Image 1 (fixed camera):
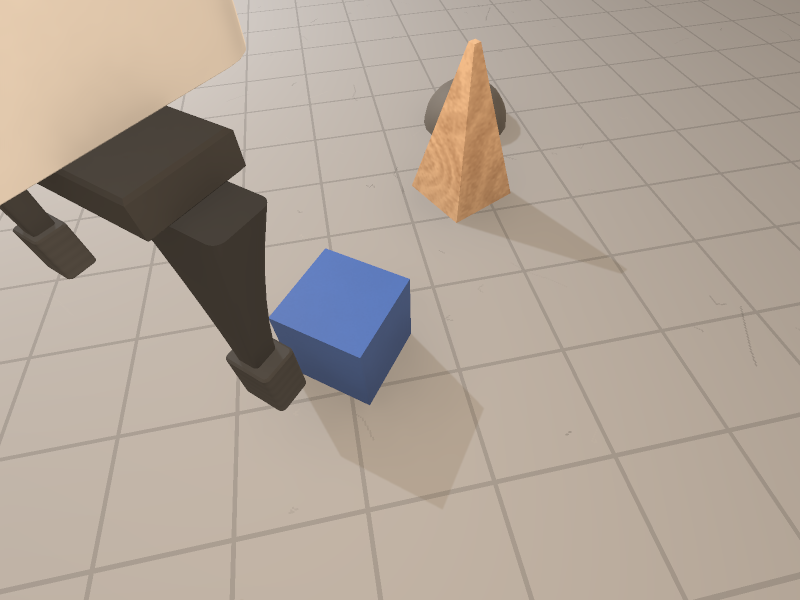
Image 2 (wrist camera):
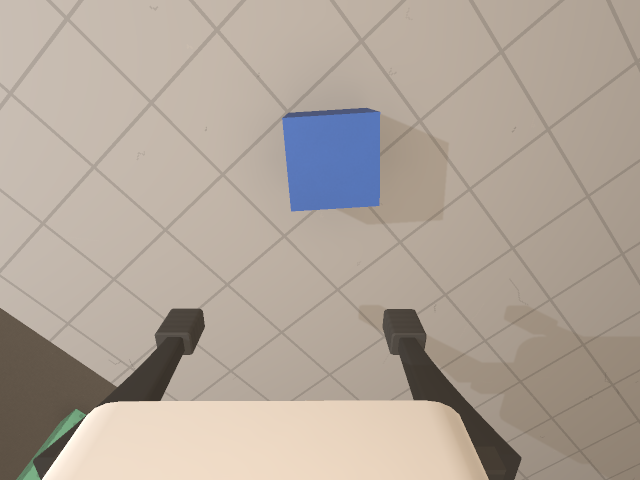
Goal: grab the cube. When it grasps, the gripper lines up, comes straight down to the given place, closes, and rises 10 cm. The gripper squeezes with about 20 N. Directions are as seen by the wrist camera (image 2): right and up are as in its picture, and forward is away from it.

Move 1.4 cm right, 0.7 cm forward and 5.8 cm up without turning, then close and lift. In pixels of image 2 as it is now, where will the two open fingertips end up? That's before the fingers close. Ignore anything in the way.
[248, 160] and [417, 162]

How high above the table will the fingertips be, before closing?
4.7 cm

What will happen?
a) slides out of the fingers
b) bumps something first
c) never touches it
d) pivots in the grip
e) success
c
